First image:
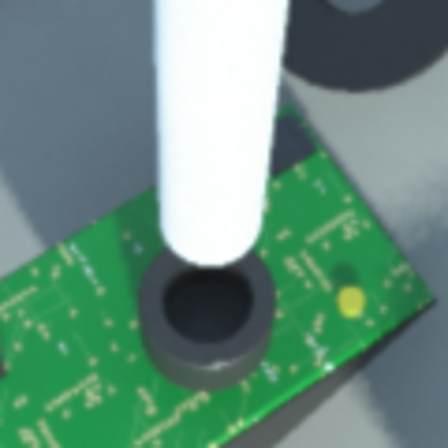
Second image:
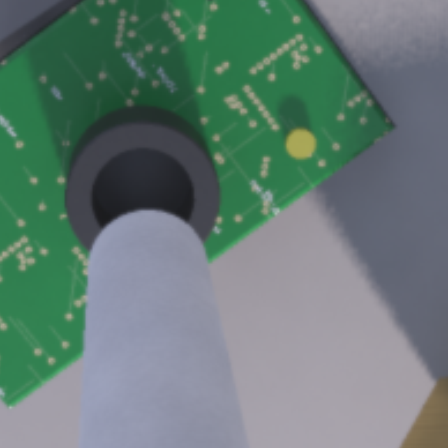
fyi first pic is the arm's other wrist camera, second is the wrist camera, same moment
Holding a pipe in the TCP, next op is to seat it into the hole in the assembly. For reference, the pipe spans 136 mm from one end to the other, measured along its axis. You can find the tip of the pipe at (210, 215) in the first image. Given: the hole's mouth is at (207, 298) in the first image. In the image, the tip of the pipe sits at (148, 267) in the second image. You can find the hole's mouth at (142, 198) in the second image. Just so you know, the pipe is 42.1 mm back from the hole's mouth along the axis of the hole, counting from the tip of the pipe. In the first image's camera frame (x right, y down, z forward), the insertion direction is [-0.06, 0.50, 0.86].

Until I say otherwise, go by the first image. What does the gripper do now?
It's lined up and straight, so push it straight in.
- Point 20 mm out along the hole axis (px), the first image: (208, 261)
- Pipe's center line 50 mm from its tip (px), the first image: (216, 82)
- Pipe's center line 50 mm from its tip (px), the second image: (159, 398)
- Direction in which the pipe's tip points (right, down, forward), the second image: [-0.08, -0.21, 0.97]
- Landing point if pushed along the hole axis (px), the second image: (143, 198)
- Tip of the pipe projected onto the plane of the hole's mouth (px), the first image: (207, 298)
